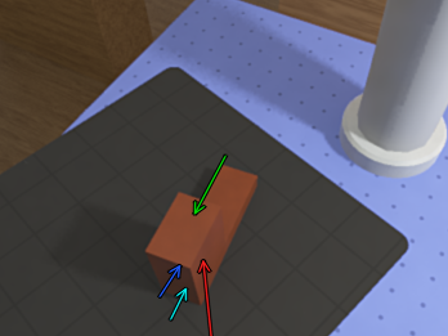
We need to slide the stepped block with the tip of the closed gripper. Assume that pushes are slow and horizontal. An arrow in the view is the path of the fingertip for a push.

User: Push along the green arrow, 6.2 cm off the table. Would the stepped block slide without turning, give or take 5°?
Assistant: Yes
